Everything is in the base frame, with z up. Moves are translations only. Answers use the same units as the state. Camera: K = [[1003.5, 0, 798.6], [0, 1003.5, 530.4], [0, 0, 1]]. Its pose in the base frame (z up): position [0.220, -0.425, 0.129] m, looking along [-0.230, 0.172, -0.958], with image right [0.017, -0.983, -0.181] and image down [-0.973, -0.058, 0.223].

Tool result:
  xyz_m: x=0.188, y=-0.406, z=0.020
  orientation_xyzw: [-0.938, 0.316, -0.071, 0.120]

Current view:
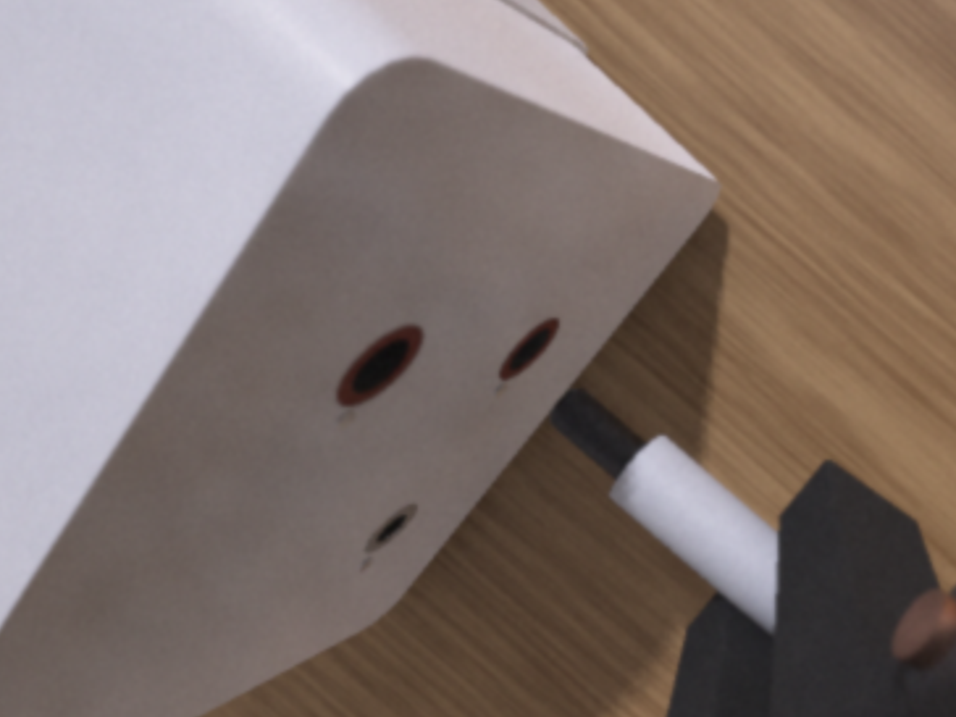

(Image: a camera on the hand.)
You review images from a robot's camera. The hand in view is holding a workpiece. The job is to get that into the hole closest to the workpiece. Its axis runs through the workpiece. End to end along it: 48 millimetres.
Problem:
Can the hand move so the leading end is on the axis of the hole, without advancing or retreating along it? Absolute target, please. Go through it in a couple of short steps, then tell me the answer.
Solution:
Now at x=0.188, y=-0.406, z=0.020
Move by x=0.002, y=-0.001, z=0.000
x: 0.188 + 0.002 = 0.190
y: -0.406 - 0.001 = -0.407
z: 0.020 + 0.000 = 0.020
So: x=0.190, y=-0.407, z=0.020
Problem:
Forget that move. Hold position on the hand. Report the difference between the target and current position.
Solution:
x=0.000, y=0.000, z=0.000
